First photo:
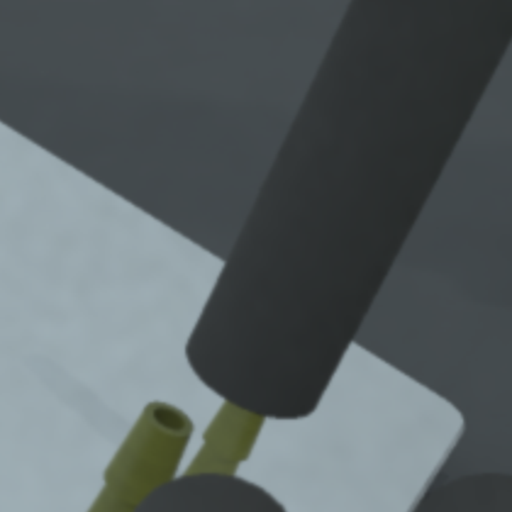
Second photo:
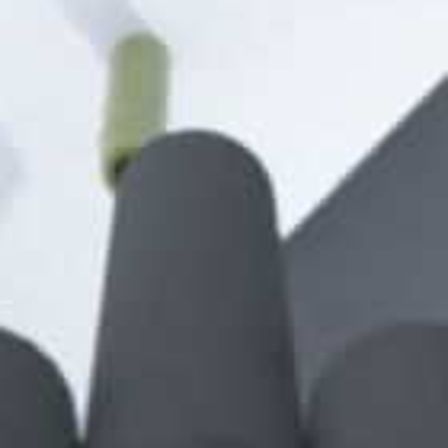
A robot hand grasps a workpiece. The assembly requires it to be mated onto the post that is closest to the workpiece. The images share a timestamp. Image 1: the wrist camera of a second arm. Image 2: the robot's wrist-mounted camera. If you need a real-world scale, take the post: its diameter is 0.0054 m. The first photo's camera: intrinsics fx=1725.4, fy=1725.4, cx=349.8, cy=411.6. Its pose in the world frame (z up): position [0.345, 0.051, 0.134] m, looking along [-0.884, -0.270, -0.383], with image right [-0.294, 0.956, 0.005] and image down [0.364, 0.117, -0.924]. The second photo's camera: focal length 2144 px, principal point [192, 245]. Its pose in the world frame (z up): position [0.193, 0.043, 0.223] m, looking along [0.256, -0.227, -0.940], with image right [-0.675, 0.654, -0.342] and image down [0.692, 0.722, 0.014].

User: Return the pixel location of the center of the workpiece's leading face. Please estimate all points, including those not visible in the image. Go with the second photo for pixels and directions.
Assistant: [195, 205]
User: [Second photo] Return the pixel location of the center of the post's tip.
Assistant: [130, 173]
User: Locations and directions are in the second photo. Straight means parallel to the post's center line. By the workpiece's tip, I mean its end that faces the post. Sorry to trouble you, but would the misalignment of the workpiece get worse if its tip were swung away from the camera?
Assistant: Yes
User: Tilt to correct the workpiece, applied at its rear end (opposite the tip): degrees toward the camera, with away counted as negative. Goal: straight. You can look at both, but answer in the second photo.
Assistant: -2.2°
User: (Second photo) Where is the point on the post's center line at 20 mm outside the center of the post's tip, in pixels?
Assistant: [121, 275]
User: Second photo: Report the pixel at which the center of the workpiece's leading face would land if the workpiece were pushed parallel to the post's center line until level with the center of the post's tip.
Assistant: [195, 180]
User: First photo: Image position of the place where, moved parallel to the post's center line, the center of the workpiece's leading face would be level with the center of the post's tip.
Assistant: [221, 431]
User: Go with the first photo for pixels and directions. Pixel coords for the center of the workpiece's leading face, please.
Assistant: [250, 377]
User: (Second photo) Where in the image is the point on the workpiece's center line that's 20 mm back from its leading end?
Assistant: [194, 304]
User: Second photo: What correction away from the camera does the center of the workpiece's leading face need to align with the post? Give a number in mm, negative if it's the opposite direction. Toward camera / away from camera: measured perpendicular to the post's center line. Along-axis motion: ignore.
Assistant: -0.3
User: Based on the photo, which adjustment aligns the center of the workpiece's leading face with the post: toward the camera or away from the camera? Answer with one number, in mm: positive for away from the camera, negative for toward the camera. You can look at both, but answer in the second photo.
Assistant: -0.3
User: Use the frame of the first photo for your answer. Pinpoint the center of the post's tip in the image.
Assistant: [169, 418]
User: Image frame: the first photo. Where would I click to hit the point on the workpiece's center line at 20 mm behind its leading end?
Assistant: [362, 157]
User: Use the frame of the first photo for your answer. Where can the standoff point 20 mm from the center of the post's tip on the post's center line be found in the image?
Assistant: [278, 207]
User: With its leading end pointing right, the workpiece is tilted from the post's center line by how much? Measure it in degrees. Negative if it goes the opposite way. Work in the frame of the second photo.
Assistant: 0.3
